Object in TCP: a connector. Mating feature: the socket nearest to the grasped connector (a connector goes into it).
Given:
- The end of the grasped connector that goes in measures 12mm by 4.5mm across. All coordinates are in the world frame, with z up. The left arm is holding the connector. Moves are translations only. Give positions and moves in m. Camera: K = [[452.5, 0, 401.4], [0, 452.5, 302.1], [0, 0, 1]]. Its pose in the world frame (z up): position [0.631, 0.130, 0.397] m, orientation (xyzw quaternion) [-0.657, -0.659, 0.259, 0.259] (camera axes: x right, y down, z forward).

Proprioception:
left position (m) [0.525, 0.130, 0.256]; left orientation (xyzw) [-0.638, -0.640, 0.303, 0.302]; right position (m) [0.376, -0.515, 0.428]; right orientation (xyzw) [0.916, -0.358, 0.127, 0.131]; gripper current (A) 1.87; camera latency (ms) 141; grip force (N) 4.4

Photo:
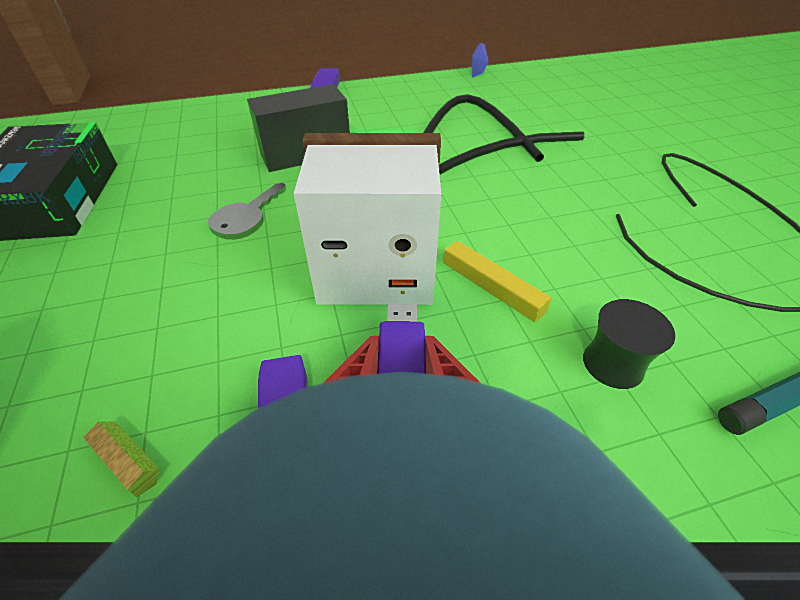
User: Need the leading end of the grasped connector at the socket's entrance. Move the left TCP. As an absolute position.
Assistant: [0.511, 0.130, 0.256]
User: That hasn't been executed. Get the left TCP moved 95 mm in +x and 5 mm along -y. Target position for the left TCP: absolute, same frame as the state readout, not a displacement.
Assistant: [0.620, 0.125, 0.256]
